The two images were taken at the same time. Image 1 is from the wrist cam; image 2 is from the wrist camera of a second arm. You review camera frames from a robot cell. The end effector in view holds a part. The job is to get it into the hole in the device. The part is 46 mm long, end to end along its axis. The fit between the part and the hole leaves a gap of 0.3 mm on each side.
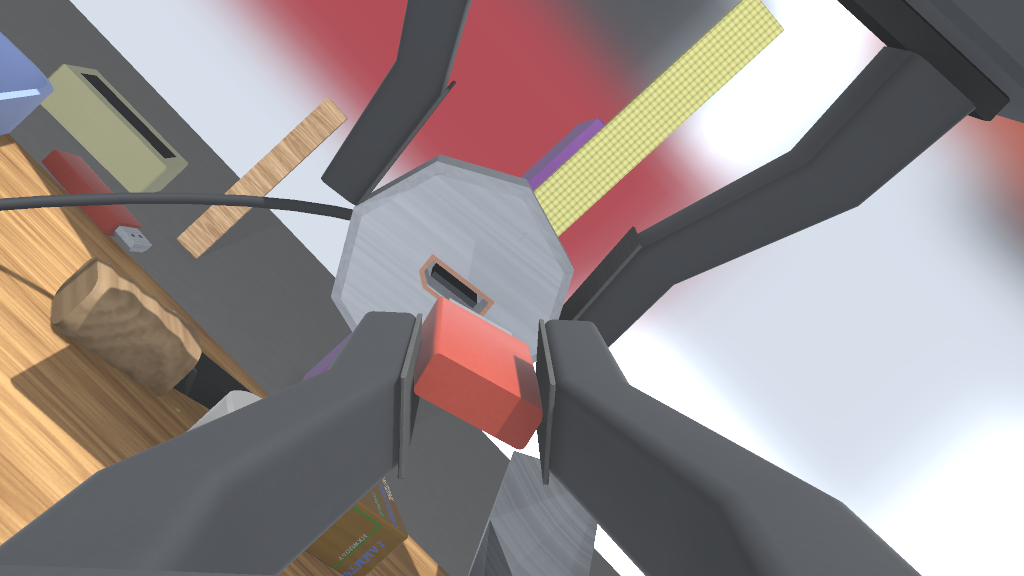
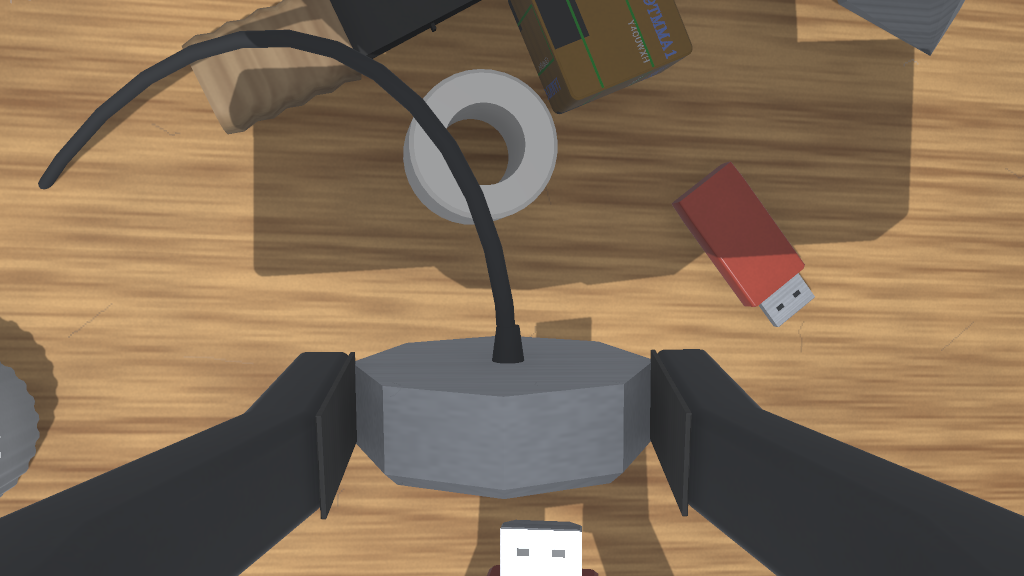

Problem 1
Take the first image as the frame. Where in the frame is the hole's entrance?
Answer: [453, 290]

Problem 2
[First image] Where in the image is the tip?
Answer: [474, 324]

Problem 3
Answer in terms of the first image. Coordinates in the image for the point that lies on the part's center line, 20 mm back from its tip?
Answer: [476, 353]

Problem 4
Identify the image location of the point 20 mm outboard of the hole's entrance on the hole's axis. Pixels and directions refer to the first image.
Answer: [450, 316]

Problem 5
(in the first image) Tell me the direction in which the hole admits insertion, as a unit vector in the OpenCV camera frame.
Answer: [-0.02, -0.25, 0.97]

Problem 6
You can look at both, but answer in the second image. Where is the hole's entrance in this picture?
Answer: [508, 451]

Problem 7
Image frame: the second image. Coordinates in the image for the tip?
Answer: [541, 524]

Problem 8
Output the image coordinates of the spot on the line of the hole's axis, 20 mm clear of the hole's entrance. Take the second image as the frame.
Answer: [509, 562]

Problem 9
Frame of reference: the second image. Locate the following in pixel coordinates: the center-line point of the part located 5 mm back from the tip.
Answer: [541, 552]

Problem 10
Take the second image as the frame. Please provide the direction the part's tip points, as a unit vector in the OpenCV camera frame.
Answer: [-0.01, -1.00, -0.09]

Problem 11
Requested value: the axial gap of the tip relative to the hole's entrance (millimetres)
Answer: 13 mm

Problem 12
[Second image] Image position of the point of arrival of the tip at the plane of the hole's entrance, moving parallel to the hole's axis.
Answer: [541, 451]

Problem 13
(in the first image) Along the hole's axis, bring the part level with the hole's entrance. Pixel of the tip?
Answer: [475, 307]

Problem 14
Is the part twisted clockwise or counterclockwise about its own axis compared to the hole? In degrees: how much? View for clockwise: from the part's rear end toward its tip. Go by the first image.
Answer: counterclockwise, 8°

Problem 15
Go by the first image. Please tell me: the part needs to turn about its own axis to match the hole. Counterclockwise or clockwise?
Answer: clockwise

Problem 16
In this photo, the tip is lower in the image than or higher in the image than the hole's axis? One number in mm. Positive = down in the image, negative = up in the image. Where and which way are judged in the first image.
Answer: 4

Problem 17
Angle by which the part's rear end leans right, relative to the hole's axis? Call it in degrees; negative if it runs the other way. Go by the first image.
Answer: 1

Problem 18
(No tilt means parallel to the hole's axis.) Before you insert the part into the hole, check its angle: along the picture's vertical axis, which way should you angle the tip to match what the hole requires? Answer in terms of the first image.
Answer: Up

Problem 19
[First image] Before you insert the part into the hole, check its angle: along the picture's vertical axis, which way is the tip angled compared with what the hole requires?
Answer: Down

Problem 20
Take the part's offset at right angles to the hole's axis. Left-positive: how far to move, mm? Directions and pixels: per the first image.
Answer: 4 mm
